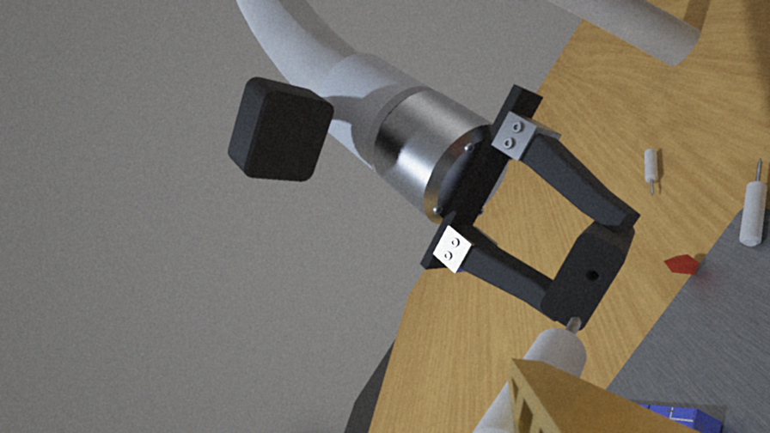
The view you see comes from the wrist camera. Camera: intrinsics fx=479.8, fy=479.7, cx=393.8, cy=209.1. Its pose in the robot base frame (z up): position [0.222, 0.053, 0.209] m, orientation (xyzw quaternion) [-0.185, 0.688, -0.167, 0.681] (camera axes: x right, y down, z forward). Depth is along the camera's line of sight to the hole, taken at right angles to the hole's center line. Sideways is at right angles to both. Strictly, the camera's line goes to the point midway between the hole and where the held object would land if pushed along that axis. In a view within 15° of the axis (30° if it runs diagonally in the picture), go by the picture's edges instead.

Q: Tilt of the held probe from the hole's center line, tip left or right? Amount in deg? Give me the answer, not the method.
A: 0°
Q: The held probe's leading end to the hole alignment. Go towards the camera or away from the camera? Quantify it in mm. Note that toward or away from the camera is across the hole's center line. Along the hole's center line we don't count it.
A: Towards, 0.4 mm
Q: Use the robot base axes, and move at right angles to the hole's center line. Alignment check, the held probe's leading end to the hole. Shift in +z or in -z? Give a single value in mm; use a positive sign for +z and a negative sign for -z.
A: +1.7
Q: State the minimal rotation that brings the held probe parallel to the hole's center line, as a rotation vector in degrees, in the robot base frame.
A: [0, 0, 0]
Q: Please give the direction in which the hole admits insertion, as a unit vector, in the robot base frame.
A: [0.87, -0.31, -0.39]
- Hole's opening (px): (593, 276)
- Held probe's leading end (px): (578, 317)
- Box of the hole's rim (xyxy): [587, 271, 598, 281]
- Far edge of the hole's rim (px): (590, 280)
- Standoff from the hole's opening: 44.7 mm
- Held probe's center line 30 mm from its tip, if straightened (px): (557, 357)
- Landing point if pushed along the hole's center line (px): (597, 279)
